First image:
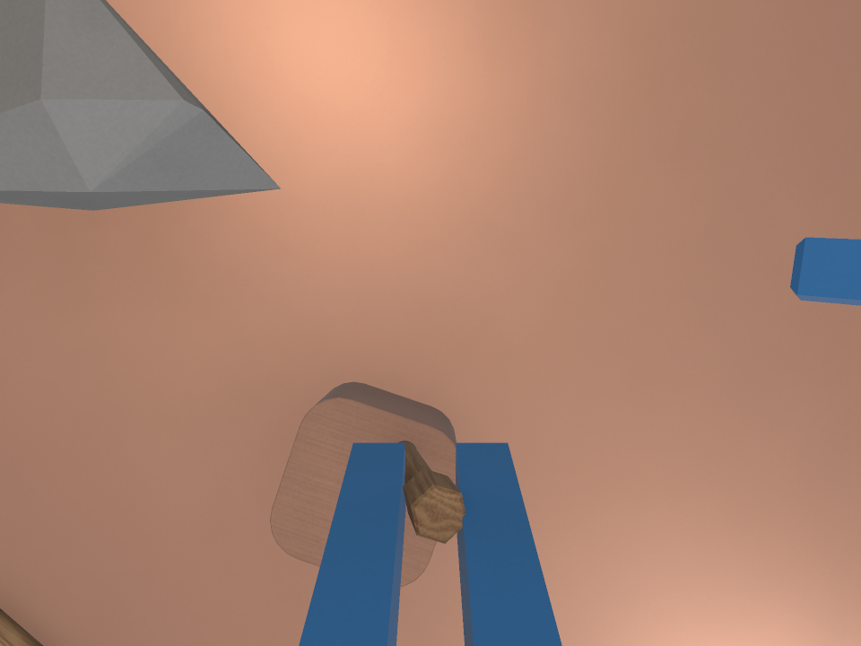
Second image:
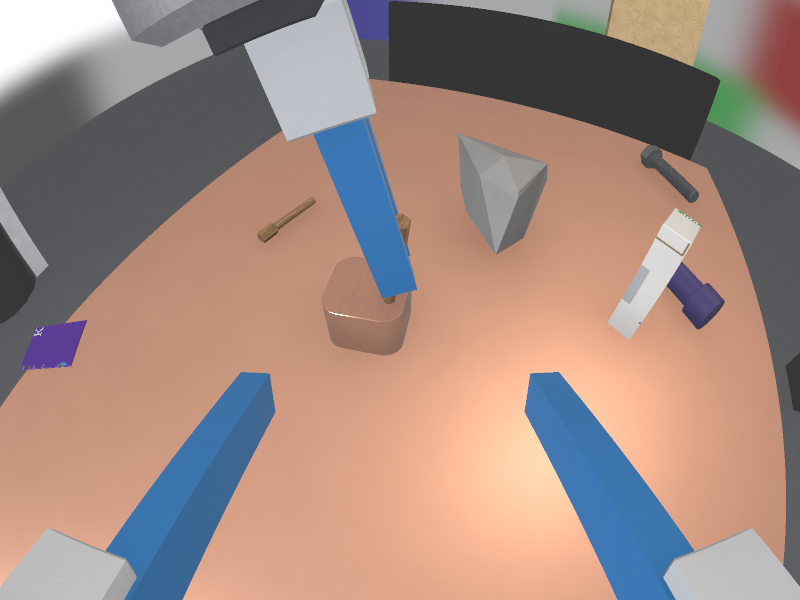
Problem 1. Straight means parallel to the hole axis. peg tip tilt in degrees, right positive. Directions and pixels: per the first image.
-8.2

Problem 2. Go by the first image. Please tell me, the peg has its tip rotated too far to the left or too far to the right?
Too far to the left.

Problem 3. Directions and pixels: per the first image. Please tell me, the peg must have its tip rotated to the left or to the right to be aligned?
To the right.

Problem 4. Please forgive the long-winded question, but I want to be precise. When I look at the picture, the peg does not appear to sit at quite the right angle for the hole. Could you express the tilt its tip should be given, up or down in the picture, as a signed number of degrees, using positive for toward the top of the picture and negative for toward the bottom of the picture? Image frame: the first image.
+4.1°

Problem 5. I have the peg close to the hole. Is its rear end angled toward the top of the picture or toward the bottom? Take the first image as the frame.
Top

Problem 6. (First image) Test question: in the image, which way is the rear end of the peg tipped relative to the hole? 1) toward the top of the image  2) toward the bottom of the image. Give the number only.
1
